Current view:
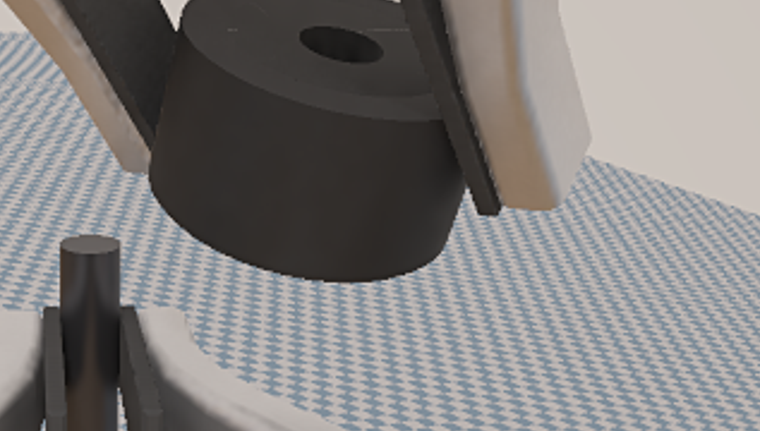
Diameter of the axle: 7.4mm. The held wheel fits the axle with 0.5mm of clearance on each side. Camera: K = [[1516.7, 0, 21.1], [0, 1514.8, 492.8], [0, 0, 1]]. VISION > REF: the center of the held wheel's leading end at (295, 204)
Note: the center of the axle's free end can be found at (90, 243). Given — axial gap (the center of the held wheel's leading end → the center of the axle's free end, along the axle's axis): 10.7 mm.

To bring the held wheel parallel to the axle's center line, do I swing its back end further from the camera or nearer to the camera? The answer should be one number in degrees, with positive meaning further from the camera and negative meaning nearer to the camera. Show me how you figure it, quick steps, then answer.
If it were straight, the held wheel would be seen about 74° from end-on
It's seen about 63° from end-on
Its back end leans 74 - 63 = 11° nearer to the camera, so its leading end points further from the camera
So: 11
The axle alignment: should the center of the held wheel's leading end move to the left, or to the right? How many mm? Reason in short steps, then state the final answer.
Leading end at (295, 204), axle at (90, 243)
Gap along the axis ≈ 10.7 mm
Pushed straight on, it lands at (289, 301)
Its miss has a component of 200.0 px to the right
Scale that way ≈ 8.8 px/mm
Offset = 200.0 / 8.8 = 22.7 mm
So: left, 22.7 mm
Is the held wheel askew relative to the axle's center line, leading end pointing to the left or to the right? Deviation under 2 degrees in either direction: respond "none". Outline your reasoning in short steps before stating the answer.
Leading end at (295, 204)
10 mm back along its center line: (320, 117)
If it were straight, that would be at (302, 109)
The difference has a component of 17.3 px to the right
At about 10.02 px/mm, that's 17.3 / 10.02 = 1.7 mm
Its back end leans asin(1.7 / 10) = 10° that way, so its leading end points to the left
So: left
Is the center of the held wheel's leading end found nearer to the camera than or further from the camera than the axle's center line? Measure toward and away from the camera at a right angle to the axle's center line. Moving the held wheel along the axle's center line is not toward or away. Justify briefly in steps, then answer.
Leading end at (295, 204), axle at (90, 243)
Gap along the axis ≈ 10.7 mm
Pushed straight on, it lands at (289, 301)
Its miss has a component of 53.9 px nearer to the camera
Scale that way ≈ 2.87 px/mm
Offset = 53.9 / 2.87 = 18.8 mm
So: nearer
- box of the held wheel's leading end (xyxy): [147, 133, 445, 287]
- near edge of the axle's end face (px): (88, 253)
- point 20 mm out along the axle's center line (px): (91, 75)
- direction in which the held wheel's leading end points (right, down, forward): [-0.14, 0.76, 0.63]
